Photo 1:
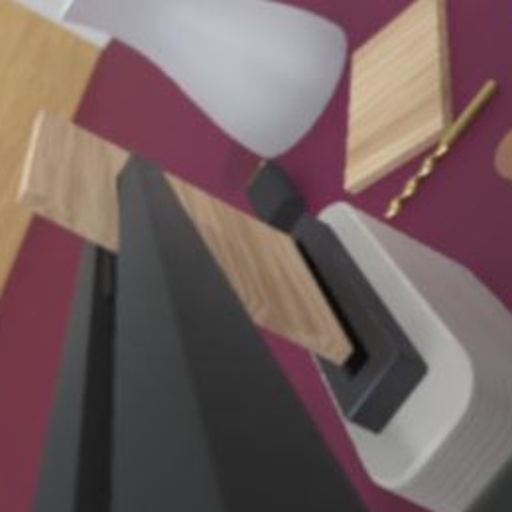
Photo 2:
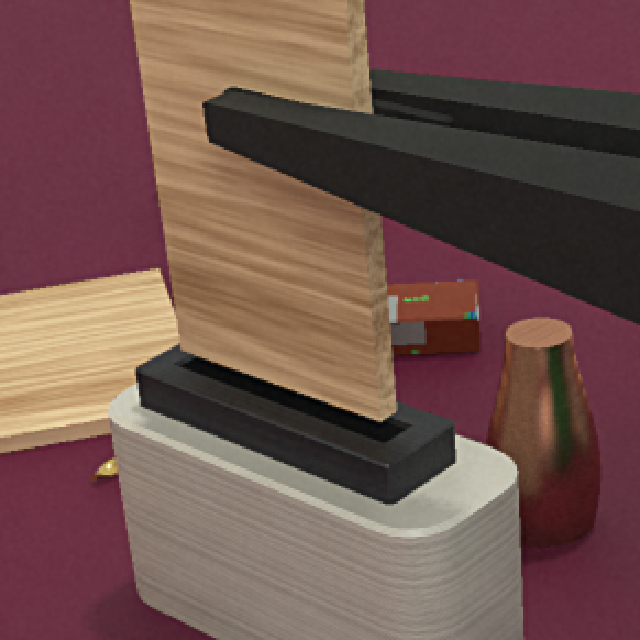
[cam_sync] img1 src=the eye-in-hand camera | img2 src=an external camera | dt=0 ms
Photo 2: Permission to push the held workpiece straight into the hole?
Yes. It's lined up and straight, so push it straight in.
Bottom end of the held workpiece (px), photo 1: (312, 293)
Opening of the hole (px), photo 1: (321, 299)
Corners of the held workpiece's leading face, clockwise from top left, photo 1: (290, 237), (353, 349), (341, 365), (281, 250)
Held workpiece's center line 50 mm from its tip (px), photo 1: (124, 196)
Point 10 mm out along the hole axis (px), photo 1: (285, 280)
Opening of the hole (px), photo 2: (288, 393)
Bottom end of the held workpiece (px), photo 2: (284, 380)
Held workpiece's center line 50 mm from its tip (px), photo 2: (253, 105)
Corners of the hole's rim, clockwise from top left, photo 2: (178, 363), (200, 350), (407, 425), (384, 440)
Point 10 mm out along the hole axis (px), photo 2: (282, 342)
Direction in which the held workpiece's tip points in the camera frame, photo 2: [0.09, 0.84, 0.53]
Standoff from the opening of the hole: 2.4 mm
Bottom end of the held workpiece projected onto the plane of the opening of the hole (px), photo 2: (286, 392)
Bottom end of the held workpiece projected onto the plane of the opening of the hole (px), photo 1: (320, 297)
